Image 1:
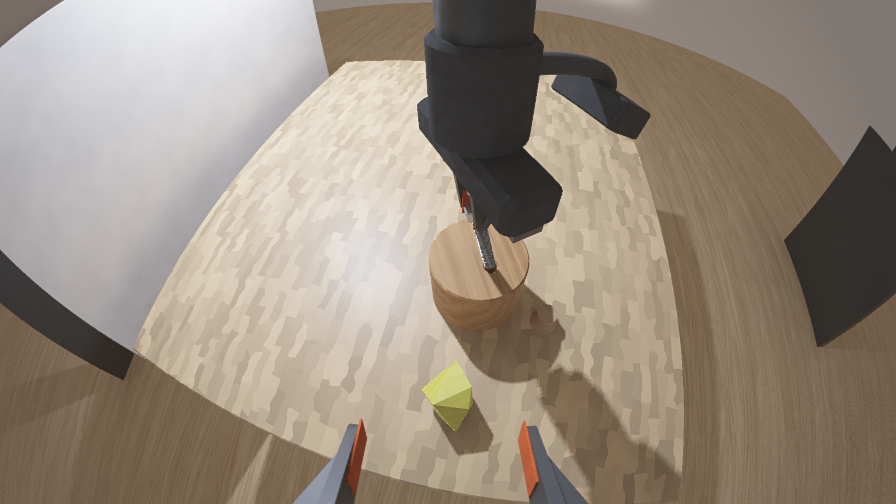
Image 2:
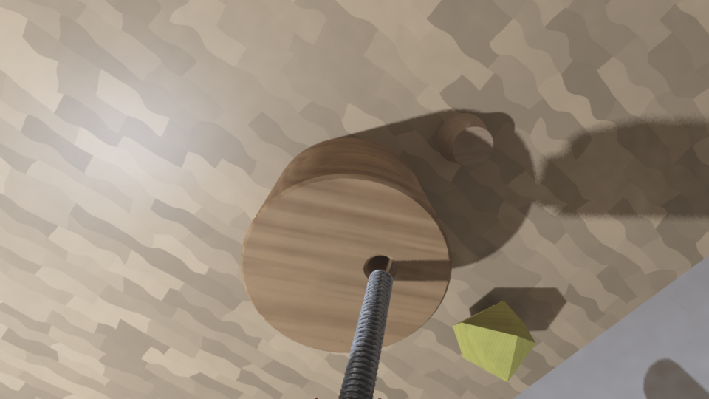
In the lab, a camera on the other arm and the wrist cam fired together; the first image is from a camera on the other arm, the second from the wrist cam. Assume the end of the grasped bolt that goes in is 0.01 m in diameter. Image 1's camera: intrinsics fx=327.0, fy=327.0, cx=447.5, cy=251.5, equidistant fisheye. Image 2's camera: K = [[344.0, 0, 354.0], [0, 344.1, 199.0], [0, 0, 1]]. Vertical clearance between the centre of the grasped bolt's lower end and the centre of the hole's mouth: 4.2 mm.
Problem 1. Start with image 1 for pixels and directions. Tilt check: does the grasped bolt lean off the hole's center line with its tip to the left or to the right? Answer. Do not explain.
right
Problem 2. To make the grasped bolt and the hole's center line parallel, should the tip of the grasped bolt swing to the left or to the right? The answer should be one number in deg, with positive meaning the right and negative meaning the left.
-15
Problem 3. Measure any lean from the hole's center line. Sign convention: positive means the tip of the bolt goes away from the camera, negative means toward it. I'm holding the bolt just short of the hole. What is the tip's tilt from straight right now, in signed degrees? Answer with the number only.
-5
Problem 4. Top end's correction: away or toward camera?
toward
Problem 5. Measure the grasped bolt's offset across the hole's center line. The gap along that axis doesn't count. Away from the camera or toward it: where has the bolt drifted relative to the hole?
Toward it
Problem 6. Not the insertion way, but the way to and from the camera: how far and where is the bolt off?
1.1 mm too close to the camera
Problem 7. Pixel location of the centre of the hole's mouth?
(491, 266)
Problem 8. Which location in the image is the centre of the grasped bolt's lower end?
(489, 264)
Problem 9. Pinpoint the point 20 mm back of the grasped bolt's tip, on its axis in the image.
(485, 248)
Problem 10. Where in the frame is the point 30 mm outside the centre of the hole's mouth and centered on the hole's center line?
(494, 245)
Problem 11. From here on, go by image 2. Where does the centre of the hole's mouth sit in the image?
(380, 268)
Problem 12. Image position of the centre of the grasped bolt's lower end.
(381, 278)
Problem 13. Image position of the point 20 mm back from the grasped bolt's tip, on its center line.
(373, 316)
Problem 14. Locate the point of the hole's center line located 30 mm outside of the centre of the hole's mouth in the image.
(387, 319)
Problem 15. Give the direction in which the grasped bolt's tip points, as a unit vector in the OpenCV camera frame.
[0.22, -0.51, 0.83]
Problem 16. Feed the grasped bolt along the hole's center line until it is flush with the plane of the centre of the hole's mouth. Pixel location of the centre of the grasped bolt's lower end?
(380, 272)
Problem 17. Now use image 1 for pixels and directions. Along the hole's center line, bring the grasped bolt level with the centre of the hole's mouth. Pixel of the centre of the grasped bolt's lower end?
(489, 267)
